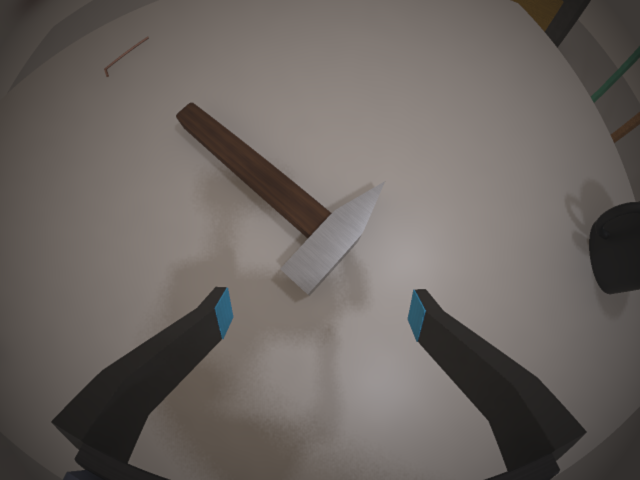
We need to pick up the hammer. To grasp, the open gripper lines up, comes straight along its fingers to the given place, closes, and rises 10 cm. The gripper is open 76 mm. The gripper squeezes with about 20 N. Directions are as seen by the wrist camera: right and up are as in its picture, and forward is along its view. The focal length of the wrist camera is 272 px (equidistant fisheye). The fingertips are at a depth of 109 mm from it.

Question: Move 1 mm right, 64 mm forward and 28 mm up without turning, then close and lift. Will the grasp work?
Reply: No

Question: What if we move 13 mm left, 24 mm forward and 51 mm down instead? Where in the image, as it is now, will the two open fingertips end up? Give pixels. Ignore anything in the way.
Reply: (229, 378) and (366, 384)

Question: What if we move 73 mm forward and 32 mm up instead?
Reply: (264, 231) and (376, 232)

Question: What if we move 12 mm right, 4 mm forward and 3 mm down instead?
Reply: (259, 308) and (430, 308)

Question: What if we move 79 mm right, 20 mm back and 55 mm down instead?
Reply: (416, 434) and (545, 399)
